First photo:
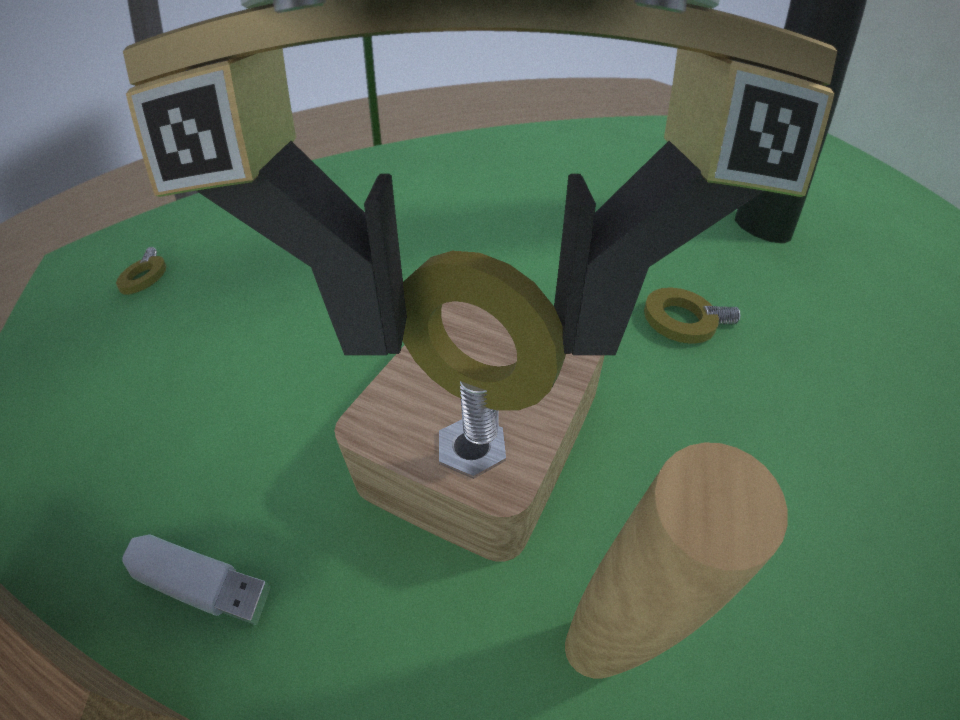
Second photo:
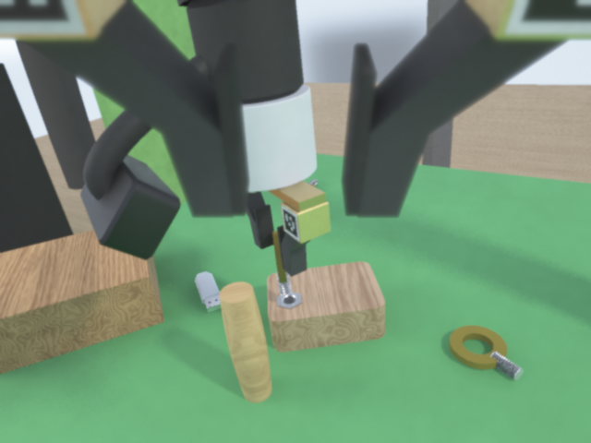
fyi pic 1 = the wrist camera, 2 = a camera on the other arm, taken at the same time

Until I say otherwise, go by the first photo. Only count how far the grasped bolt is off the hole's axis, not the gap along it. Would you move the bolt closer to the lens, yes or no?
No

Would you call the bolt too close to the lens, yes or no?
Yes

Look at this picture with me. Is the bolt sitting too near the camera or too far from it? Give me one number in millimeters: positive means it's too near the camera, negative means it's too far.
+3.1 mm

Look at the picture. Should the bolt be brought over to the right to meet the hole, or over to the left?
left
